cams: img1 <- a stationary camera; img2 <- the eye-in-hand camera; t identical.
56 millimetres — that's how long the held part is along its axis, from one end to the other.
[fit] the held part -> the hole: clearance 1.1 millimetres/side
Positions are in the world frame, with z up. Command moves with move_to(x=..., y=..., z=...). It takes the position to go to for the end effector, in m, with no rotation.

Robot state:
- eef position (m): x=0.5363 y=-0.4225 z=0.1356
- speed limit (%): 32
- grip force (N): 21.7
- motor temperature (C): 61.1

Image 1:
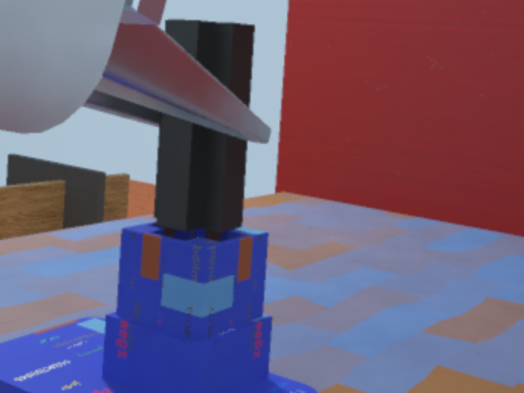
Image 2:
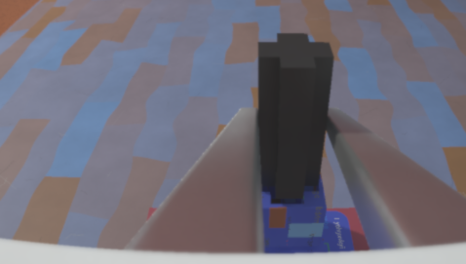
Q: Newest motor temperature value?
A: 61.1 C
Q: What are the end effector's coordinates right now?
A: x=0.5363 y=-0.4225 z=0.1356
